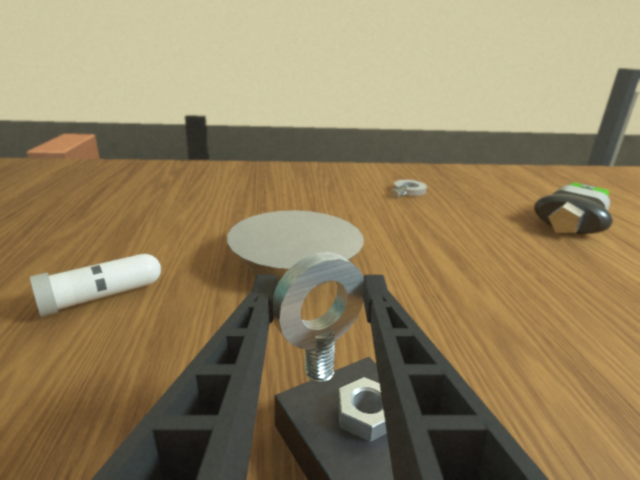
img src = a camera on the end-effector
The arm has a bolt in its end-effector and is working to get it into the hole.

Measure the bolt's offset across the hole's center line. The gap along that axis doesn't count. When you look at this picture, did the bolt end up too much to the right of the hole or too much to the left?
left
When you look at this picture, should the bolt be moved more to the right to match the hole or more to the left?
right
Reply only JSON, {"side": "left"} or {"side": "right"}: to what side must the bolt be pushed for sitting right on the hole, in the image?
{"side": "right"}
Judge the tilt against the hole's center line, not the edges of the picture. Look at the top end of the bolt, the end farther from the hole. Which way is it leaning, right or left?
Left
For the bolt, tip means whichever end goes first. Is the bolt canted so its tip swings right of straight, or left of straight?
Right
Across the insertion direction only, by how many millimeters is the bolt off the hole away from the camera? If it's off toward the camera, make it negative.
+2.4 mm
